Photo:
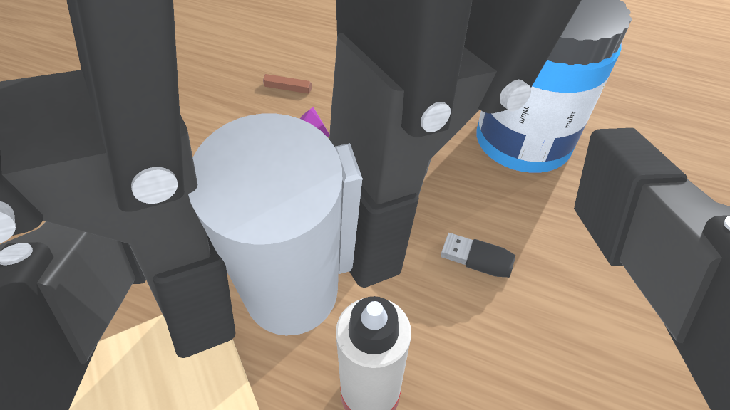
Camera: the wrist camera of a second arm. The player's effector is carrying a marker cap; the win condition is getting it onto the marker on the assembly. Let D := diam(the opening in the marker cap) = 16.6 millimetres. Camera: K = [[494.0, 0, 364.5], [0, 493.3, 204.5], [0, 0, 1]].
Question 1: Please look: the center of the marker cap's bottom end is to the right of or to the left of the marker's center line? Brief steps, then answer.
Bottom at [291, 289], marker at [374, 308]
Gap along the axis ≈ 35.2 mm
Pushed straight on, it lands at [305, 355]
Its miss has a component of 71.9 px to the left
Scale that way ≈ 3.75 px/mm
Offset = 71.9 / 3.75 = 19.2 mm
Answer: left
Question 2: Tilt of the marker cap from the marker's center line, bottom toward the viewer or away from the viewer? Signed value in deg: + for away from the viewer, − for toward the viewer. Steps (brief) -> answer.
If it were straight, the marker cap would be seen about 30° from end-on
It's seen about 19° from end-on
Its top leans 30 - 19 = 11° toward the viewer, so its bottom points away from the viewer
Answer: 11
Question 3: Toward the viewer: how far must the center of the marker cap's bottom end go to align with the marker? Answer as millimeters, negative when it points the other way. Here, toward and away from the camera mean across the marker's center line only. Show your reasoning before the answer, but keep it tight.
Bottom at [291, 289], marker at [374, 308]
Gap along the axis ≈ 35.2 mm
Pushed straight on, it lands at [305, 355]
Its miss has a component of 41.3 px toward the viewer
Scale that way ≈ 3.51 px/mm
Offset = 41.3 / 3.51 = 11.8 mm
Answer: -11.8
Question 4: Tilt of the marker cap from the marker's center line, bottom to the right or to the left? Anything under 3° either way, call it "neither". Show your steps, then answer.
Bottom at [291, 289]
30 mm back along its center line: [277, 225]
If it were straight, that would be at [270, 194]
The difference has a component of 7.2 px to the right
At about 6.63 px/mm, that's 7.2 / 6.63 = 1.1 mm
Its top leans asin(1.1 / 30) = 2° that way, so its bottom points to the left
Answer: neither
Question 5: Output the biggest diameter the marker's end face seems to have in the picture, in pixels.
16 px
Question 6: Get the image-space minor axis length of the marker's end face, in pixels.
15 px
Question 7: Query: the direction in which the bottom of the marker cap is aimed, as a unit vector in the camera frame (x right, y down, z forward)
[-0.06, 0.47, 0.88]
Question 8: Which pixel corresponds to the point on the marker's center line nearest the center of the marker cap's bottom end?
[378, 235]
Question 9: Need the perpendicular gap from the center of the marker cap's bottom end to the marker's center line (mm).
22.5 mm
